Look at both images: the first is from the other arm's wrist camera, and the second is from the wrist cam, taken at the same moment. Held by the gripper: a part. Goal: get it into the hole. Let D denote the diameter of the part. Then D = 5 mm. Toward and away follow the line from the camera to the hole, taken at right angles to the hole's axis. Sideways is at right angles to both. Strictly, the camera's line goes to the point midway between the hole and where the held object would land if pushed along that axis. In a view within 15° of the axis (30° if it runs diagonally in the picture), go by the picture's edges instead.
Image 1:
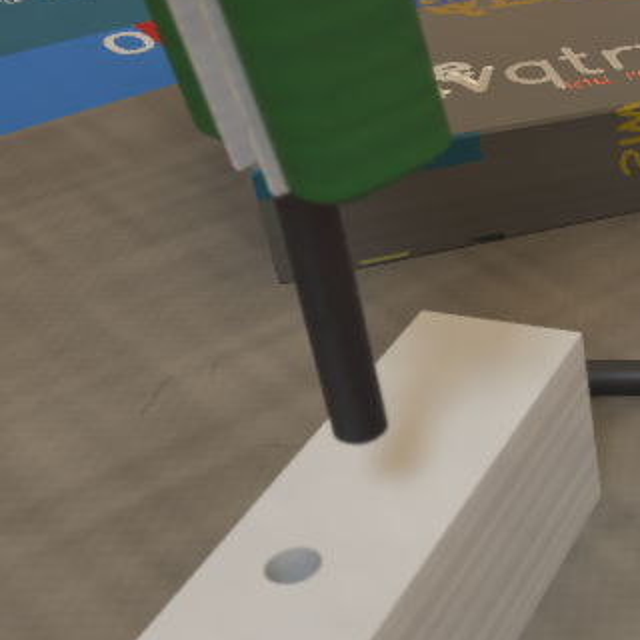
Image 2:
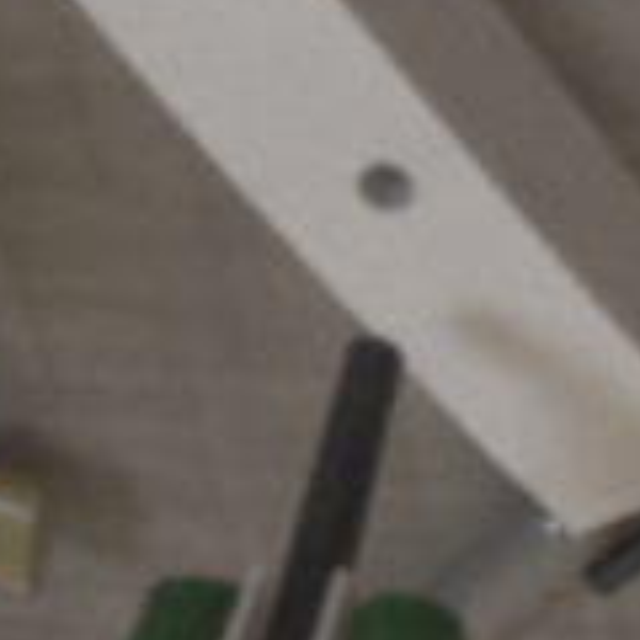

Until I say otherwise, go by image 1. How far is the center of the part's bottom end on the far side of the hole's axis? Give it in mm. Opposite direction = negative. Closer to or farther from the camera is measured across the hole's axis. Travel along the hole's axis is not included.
3.4
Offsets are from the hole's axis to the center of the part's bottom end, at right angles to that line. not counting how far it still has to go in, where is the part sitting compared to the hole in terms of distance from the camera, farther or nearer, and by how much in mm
farther, 3.4 mm
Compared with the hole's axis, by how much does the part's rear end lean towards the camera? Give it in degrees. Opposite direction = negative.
0
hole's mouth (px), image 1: (293, 565)
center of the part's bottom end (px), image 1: (361, 432)
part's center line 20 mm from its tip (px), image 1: (317, 246)
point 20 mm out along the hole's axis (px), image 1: (242, 393)
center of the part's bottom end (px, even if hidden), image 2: (376, 353)
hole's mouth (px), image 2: (386, 188)
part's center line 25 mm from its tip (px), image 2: (317, 576)
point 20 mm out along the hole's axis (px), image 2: (340, 339)
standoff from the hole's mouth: 10.9 mm
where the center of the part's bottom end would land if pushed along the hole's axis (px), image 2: (398, 273)
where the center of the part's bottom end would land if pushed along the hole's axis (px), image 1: (382, 520)
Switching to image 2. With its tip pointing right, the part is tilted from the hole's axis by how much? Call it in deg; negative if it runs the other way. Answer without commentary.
0
